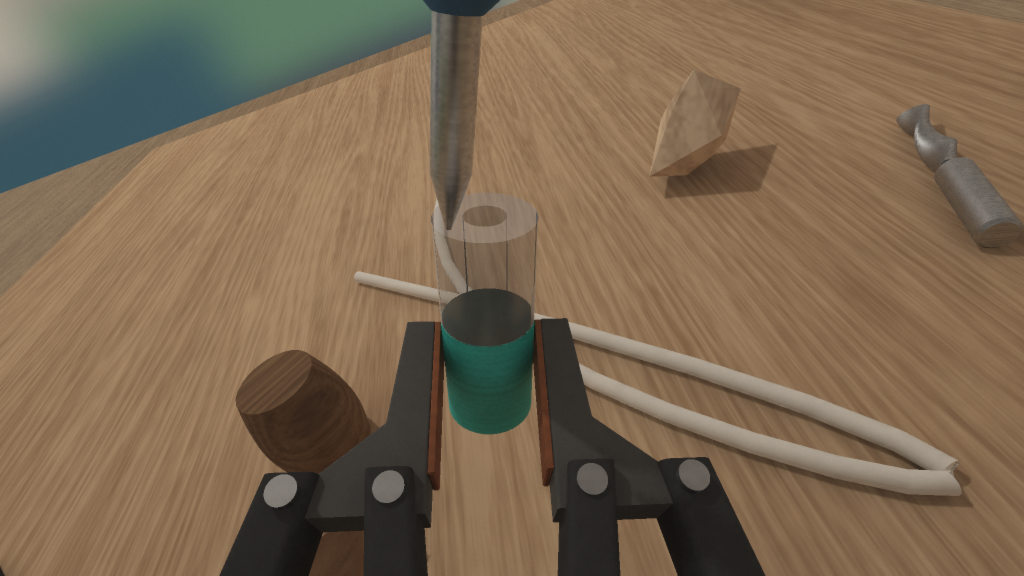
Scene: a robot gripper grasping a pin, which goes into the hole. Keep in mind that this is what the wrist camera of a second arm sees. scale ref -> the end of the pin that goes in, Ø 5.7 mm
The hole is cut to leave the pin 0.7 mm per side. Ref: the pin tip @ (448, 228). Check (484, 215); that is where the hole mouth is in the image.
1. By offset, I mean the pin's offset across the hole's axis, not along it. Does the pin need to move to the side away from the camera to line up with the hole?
Yes

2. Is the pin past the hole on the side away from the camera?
No

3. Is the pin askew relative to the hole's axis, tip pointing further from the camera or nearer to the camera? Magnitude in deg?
0.4° nearer

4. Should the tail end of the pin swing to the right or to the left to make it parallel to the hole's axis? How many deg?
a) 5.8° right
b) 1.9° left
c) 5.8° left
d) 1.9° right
c

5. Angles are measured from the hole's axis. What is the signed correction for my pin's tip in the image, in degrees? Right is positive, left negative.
5.8°

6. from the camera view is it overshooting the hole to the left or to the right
to the left

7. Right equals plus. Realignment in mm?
5.5 mm
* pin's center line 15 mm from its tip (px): (452, 123)
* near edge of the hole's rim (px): (486, 226)
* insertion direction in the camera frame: [0.00, 0.81, 0.58]
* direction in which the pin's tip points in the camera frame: [-0.11, 0.82, 0.57]
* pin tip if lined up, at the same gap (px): (484, 199)
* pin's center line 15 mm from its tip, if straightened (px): (440, 123)
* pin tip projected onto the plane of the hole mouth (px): (449, 246)
